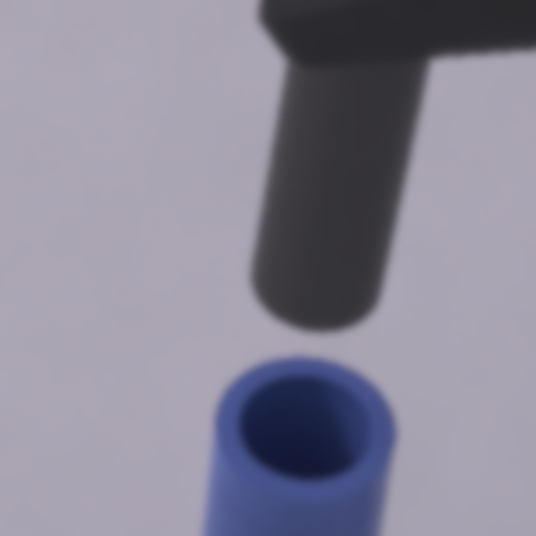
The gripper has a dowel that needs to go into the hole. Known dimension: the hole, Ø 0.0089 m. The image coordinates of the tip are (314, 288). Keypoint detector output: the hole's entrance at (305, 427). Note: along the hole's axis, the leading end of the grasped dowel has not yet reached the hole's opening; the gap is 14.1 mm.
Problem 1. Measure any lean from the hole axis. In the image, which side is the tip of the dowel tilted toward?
Left
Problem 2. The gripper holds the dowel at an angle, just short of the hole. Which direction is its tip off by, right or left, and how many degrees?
Left, 2 degrees
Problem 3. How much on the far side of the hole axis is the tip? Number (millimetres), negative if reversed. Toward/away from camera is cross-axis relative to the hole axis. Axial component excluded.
0.1
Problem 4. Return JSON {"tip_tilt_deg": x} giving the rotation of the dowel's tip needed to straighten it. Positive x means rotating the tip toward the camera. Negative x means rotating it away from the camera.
{"tip_tilt_deg": 2}
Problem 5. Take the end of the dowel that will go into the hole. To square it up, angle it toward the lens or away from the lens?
Toward the lens
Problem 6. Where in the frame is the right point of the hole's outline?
(373, 436)
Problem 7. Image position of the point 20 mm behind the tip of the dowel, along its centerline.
(353, 87)
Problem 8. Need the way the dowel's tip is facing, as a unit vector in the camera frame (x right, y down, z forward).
[-0.06, 0.59, 0.80]
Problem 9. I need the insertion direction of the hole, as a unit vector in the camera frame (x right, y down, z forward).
[-0.03, 0.63, 0.78]
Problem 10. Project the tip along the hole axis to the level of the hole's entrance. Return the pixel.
(296, 425)
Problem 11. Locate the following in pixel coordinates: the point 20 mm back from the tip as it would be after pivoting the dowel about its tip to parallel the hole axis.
(343, 75)
